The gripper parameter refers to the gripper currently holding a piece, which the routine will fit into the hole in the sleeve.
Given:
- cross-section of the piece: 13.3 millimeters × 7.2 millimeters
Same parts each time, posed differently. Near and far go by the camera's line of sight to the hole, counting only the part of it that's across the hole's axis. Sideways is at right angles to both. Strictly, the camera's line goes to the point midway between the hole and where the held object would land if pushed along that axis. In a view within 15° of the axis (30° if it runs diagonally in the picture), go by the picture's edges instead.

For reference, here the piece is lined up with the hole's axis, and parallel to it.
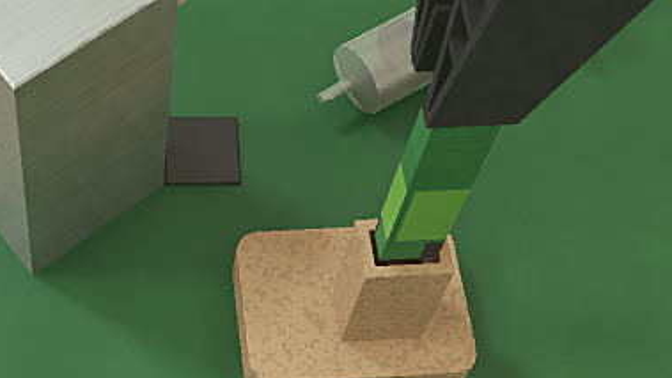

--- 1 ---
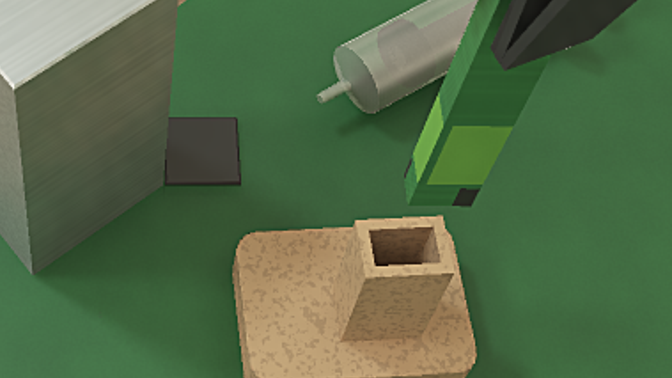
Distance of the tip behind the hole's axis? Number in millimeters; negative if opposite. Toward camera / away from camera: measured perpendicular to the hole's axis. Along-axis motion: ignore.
-0.3

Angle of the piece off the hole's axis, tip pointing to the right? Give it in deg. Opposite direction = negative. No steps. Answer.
-1

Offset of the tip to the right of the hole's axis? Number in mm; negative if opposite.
1.6

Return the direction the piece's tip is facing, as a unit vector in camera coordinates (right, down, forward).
[-0.04, 0.56, 0.83]
